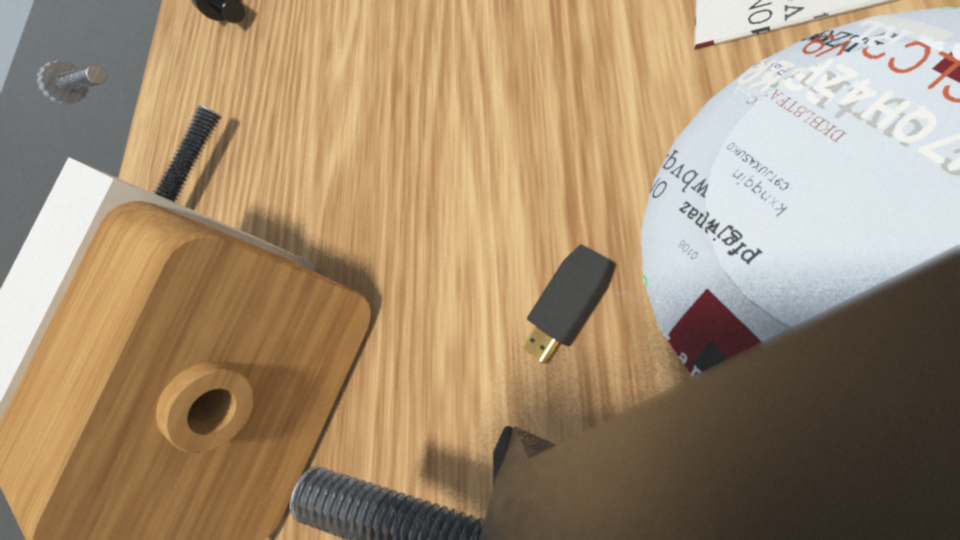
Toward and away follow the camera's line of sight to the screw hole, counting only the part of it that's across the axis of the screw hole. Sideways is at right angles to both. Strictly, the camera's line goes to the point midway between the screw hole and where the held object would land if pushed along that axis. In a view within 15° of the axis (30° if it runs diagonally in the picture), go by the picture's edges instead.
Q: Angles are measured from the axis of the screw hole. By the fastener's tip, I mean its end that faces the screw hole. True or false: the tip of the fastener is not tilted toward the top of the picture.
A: True

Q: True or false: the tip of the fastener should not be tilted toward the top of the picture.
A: False

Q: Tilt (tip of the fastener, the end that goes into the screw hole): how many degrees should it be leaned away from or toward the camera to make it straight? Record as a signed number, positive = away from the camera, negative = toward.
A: 8°

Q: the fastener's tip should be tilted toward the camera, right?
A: no

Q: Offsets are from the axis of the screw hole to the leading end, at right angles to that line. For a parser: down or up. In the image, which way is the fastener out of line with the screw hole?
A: up

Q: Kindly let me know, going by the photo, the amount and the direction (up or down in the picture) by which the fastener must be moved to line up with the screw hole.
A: Down, 1 mm
